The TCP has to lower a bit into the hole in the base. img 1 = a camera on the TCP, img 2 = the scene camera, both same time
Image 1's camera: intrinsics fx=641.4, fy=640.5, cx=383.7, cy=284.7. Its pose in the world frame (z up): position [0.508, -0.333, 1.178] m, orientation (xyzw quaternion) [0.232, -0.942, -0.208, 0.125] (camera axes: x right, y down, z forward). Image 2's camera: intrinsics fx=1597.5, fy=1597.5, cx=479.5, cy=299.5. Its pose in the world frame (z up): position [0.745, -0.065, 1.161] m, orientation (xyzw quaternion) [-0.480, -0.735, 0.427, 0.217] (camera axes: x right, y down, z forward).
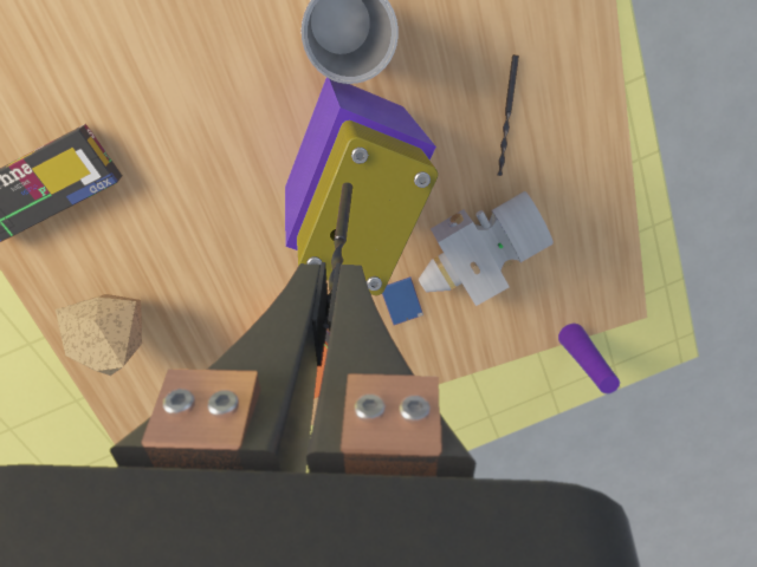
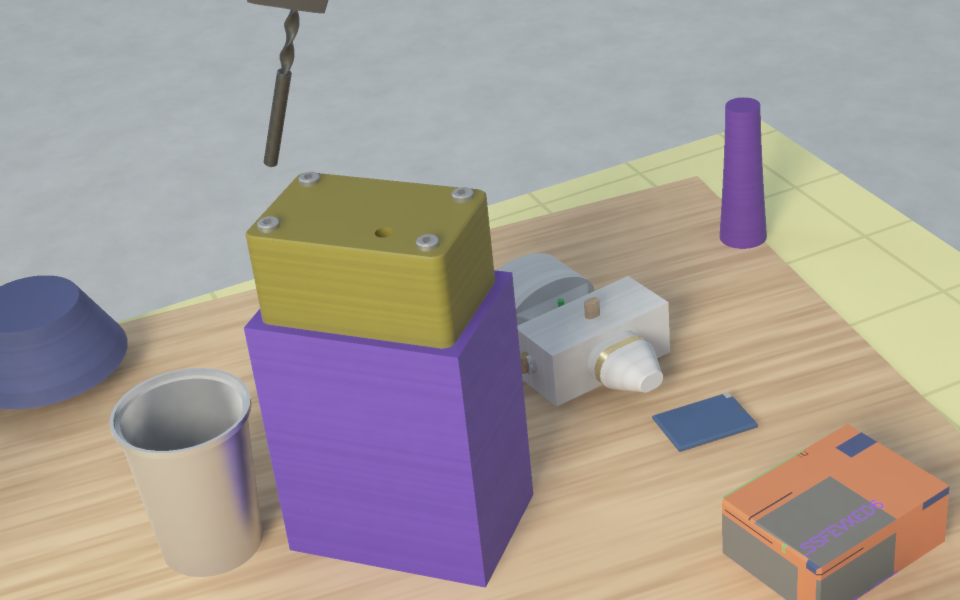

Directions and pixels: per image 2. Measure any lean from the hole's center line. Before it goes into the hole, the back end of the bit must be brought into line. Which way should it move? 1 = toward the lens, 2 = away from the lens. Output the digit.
2
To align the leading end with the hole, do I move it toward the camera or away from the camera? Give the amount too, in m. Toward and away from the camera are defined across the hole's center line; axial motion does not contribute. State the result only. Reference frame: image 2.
Toward, 0.005 m
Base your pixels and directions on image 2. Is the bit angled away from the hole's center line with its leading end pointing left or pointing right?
Left
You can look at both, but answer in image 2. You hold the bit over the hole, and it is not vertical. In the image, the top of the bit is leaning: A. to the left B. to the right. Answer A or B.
B
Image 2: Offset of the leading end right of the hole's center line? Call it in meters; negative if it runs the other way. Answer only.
-0.025
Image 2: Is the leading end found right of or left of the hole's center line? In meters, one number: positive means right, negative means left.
-0.025
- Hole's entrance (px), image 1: [336, 235]
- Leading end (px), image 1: [347, 186]
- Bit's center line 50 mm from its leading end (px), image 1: [333, 293]
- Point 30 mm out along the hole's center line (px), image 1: [343, 269]
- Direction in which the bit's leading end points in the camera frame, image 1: [0.04, -0.69, 0.72]
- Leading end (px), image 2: [270, 163]
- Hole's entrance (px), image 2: [384, 232]
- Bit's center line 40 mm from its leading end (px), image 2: [291, 28]
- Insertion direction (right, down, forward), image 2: [0.09, 0.84, 0.54]
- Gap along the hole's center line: 0.021 m
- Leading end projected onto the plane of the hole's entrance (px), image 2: [284, 237]
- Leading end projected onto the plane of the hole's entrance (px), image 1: [342, 167]
